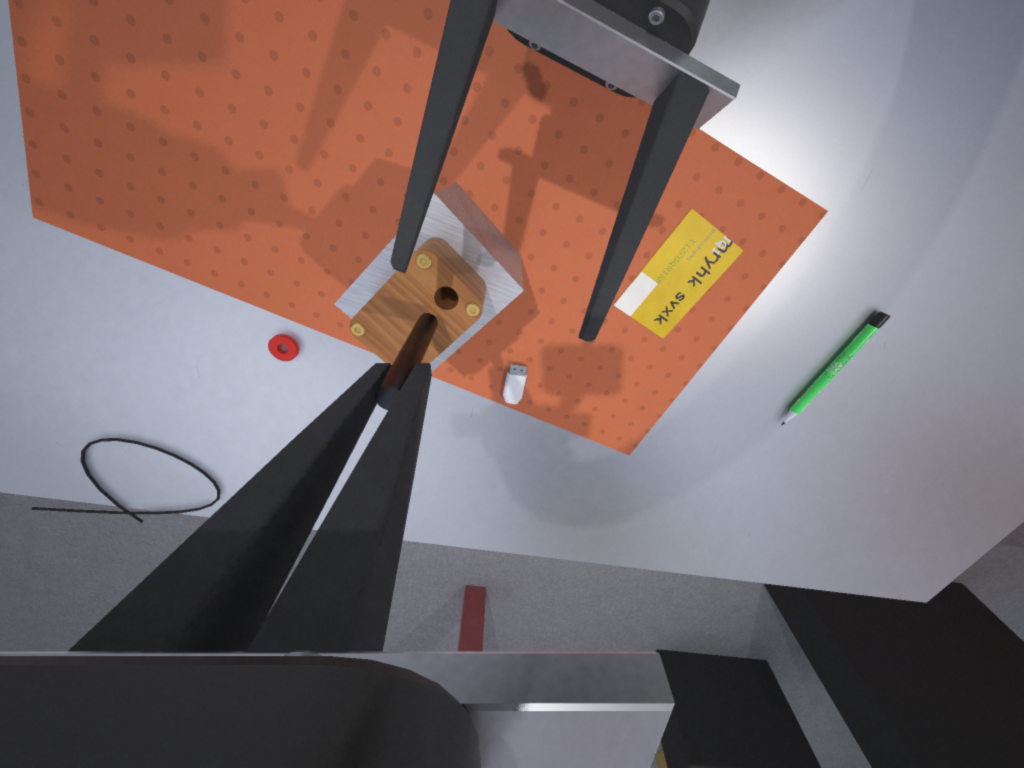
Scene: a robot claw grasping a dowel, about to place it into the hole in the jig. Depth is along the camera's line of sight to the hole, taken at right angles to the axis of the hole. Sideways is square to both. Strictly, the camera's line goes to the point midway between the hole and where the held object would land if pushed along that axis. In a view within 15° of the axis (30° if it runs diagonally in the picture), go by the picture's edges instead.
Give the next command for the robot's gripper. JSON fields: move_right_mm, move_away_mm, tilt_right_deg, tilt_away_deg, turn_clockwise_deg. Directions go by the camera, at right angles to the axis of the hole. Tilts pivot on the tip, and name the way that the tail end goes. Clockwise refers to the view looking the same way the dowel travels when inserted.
{"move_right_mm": 2.7, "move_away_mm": -11.2, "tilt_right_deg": 0, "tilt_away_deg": 0, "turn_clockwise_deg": 0}
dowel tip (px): (428, 322)
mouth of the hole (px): (446, 298)
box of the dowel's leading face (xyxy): [418, 312, 438, 331]
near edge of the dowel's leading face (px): (432, 314)
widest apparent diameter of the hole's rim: 25 px
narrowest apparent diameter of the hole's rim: 23 px
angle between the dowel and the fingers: 2°
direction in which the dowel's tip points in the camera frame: [0.00, -0.49, 0.87]
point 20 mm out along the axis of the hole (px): (439, 313)
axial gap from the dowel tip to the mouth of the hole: 9 mm
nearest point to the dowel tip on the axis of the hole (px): (443, 304)
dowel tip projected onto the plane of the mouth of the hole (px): (431, 315)
